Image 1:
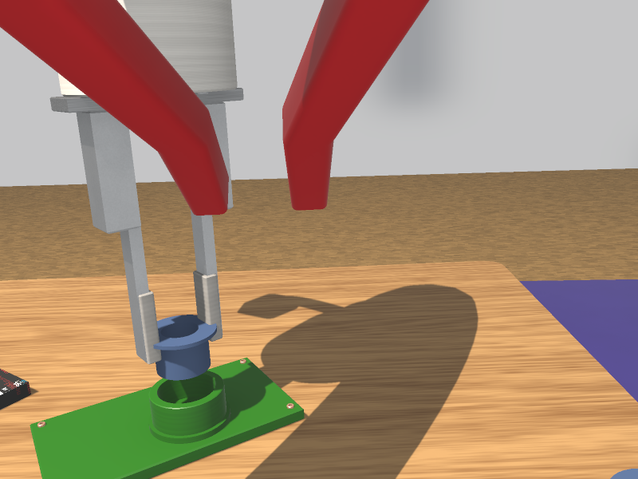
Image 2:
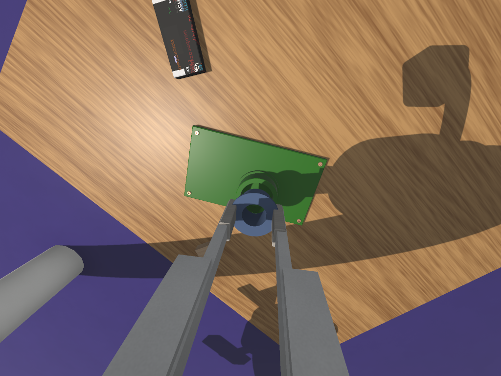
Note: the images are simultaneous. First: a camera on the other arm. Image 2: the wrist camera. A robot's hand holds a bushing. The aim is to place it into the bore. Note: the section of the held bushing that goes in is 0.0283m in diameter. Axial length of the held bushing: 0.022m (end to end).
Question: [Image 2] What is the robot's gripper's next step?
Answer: It's lined up and straight, so push it straight in.
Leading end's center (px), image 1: x=183, y=366
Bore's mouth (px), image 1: x=186, y=387
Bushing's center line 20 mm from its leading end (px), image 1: x=180, y=332
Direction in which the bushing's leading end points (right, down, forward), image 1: [0.03, 0.96, 0.28]
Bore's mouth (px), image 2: x=256, y=198
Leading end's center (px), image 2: x=255, y=203
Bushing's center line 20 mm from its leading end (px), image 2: x=254, y=214
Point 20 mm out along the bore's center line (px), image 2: x=255, y=208
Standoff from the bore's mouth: 12.4 mm
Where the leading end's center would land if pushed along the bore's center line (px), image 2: x=256, y=197
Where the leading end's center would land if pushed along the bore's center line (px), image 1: x=186, y=387
